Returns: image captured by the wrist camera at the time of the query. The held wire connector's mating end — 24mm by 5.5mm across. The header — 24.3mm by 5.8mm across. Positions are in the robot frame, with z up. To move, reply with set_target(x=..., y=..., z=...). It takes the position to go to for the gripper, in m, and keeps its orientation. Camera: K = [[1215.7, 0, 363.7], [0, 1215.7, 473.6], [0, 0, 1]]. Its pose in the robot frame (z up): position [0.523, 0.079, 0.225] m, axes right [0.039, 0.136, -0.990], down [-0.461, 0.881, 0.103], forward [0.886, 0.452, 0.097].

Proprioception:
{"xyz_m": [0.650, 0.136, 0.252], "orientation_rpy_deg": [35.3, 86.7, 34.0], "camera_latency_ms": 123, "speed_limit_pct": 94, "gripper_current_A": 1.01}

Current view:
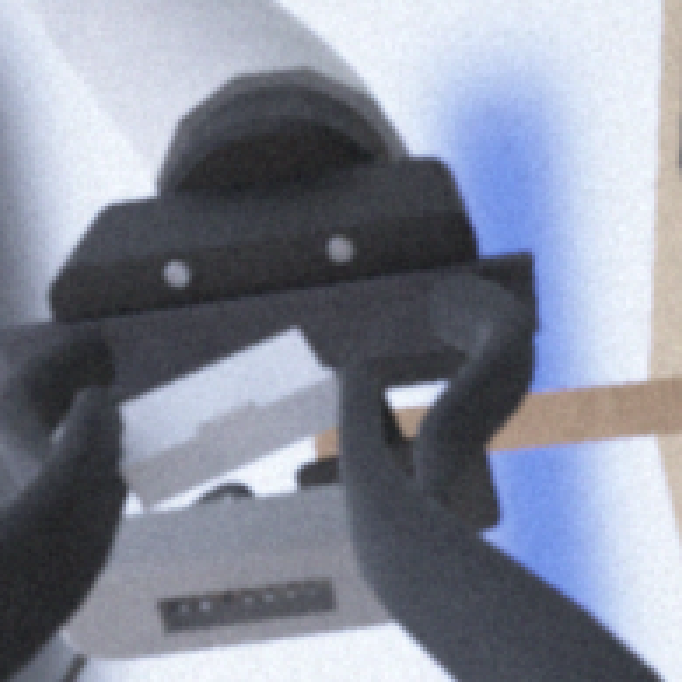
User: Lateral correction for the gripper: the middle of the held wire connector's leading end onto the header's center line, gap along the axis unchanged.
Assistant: set_target(x=0.650, y=0.170, z=0.254)
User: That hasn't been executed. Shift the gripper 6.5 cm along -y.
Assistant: set_target(x=0.650, y=0.071, z=0.252)
